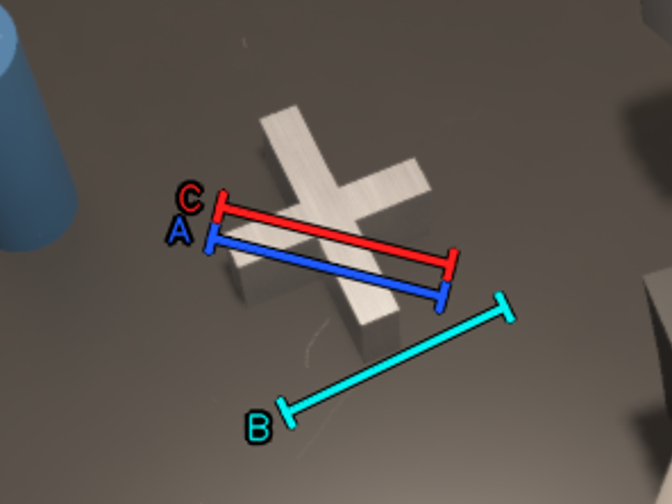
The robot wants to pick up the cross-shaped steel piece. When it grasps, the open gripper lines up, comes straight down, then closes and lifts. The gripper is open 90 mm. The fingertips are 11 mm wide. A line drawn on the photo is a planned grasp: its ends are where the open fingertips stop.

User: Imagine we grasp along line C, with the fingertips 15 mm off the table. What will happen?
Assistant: It's held firmly, and lifts cleanly.
